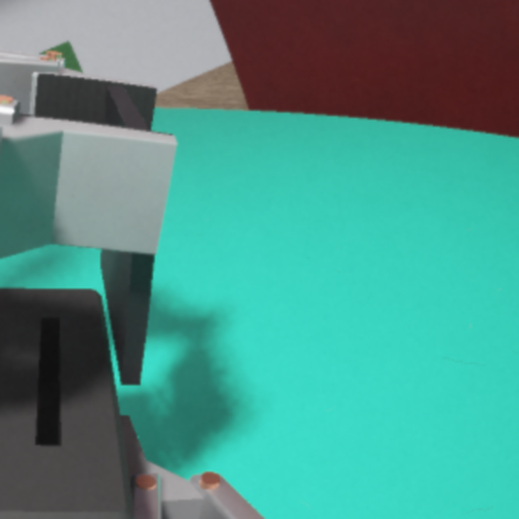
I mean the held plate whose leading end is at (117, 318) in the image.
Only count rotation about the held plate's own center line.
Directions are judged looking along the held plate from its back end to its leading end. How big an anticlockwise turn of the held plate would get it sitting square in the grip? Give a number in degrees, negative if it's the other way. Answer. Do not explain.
-8

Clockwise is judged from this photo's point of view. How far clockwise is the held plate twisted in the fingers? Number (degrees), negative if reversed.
-8

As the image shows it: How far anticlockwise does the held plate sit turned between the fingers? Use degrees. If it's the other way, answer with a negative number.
+8

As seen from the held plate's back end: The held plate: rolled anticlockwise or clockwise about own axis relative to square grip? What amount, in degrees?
8° anticlockwise

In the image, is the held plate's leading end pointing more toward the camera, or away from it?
Away
